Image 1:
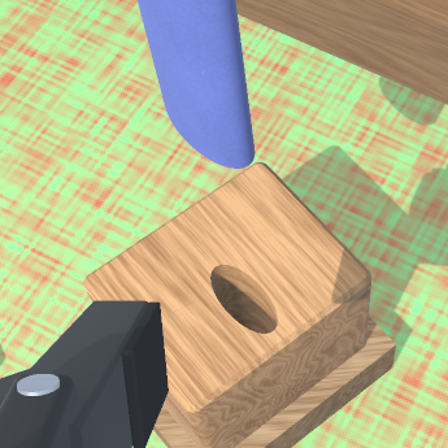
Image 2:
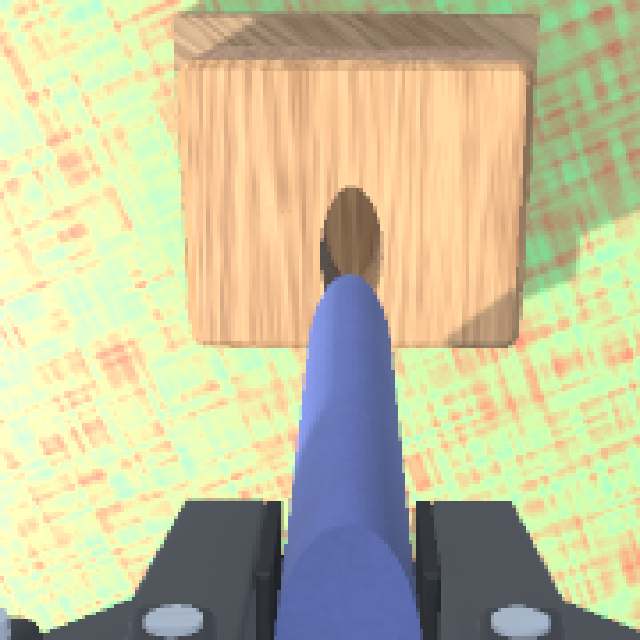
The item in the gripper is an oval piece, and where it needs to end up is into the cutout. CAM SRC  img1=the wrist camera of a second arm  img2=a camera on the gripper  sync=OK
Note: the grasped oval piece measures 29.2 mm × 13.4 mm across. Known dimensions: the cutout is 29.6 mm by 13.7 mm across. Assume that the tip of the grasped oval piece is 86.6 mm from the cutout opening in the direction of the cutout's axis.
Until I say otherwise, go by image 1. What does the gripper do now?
It's lined up and straight, so push it straight in.
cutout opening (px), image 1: (243, 298)
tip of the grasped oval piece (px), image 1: (208, 124)
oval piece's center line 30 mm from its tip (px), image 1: (189, 26)
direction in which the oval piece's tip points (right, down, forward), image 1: [-0.03, 0.38, 0.92]
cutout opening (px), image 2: (351, 256)
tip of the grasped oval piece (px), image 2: (349, 367)
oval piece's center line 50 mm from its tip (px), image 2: (349, 480)
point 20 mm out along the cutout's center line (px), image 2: (351, 276)
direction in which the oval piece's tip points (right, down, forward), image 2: [0.00, -0.44, 0.90]
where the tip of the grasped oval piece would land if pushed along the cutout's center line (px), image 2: (351, 256)
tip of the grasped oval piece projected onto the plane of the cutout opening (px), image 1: (243, 298)

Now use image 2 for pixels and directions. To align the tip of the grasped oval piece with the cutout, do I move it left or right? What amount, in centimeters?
right, 0.01 cm
